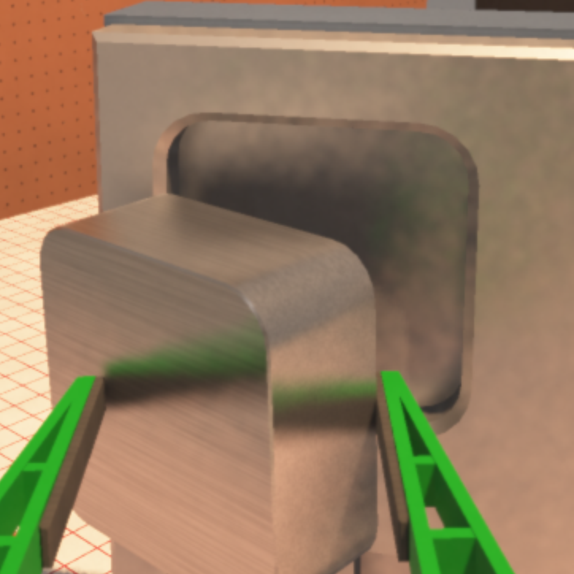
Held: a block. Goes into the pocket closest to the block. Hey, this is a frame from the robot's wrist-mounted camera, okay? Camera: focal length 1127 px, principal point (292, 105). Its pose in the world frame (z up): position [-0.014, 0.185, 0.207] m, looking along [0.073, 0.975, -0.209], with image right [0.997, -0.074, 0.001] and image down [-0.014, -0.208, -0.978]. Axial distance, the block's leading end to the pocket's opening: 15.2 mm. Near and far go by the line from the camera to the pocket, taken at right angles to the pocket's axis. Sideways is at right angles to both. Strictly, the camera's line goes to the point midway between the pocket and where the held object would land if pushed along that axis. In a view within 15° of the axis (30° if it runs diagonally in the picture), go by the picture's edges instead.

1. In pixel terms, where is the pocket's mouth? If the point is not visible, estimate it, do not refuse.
(310, 277)
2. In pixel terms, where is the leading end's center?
(254, 365)
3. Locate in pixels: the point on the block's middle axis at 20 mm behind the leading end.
(166, 408)
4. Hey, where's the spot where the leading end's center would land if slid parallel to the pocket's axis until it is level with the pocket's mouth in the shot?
(274, 331)
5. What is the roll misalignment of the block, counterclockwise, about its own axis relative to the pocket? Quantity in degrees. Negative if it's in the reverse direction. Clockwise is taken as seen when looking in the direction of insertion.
1
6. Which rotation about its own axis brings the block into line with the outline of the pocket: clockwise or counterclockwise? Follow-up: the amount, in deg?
clockwise, 1°
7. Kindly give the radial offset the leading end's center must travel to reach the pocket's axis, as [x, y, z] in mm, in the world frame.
[6.4, -2.0, 11.3]
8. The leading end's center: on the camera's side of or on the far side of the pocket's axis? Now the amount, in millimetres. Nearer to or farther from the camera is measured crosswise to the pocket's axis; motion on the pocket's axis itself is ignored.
far side, 13.1 mm
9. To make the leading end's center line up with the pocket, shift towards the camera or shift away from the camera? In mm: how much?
towards, 13.1 mm
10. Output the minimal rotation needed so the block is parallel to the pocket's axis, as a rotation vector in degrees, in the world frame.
[-2, 1, 30]
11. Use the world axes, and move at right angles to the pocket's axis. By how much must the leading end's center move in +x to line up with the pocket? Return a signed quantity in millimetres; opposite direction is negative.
6.4
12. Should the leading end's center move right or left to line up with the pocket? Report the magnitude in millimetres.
right, 0.5 mm
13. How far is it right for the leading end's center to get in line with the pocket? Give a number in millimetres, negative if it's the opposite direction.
0.5
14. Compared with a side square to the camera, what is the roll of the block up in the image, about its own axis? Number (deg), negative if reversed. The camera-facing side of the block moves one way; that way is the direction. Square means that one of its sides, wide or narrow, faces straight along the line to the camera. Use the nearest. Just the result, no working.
-34
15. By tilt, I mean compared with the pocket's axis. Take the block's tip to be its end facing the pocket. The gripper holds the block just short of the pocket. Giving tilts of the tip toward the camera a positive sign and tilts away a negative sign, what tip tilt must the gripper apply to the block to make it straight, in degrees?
-17°
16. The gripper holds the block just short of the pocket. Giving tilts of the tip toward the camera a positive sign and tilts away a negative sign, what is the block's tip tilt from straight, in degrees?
+17°
